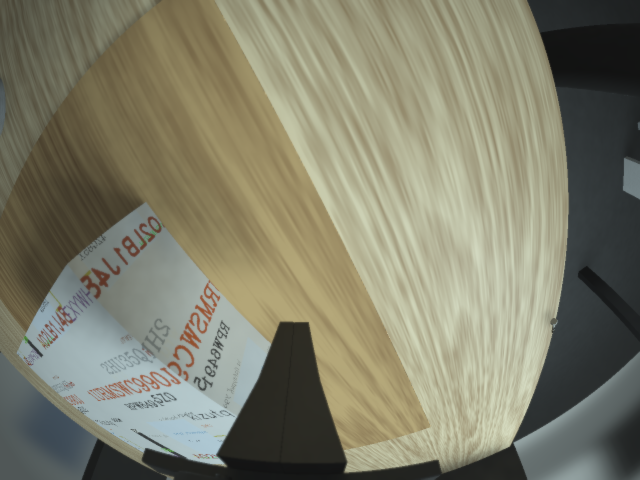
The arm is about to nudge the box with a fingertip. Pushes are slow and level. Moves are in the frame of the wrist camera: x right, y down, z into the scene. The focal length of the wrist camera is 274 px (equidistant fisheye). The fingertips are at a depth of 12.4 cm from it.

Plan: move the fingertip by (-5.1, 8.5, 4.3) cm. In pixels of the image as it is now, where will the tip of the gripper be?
(235, 413)

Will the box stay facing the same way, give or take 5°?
No

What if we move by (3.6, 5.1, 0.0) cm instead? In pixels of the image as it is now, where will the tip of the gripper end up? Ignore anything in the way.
(365, 417)

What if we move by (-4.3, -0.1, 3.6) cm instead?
(231, 309)

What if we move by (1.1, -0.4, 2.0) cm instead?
(319, 313)
